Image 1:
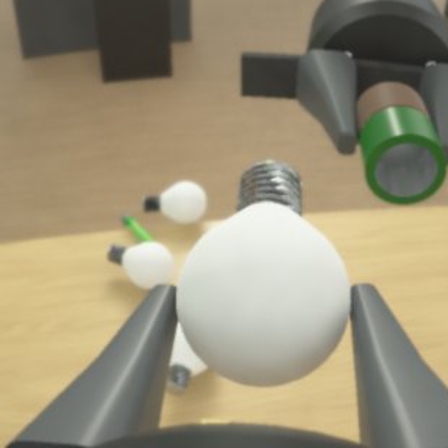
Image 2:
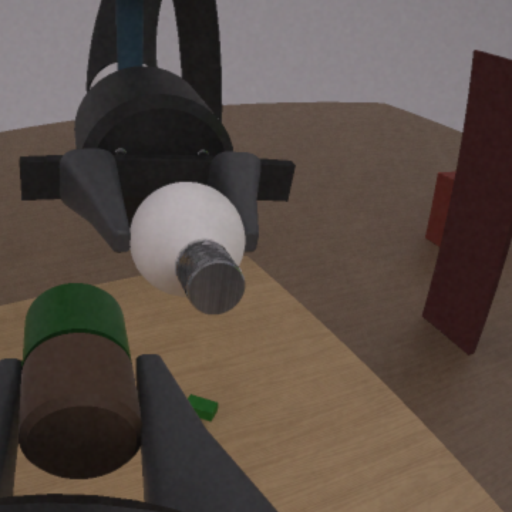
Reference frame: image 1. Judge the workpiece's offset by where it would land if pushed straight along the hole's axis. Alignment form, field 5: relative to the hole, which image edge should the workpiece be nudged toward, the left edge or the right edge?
Right edge
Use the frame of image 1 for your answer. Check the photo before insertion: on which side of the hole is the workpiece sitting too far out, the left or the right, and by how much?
The left, 38 mm
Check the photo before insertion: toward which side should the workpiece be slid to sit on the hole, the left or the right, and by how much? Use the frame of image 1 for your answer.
The right, 38 mm
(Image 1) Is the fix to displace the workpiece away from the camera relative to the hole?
Yes
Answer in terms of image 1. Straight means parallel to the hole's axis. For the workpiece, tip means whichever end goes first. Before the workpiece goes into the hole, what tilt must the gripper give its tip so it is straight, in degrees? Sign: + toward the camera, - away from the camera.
-7.2°
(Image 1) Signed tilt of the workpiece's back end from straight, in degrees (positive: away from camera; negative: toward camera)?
+7.2°
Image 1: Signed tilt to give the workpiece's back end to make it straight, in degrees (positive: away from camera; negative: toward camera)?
-7.2°
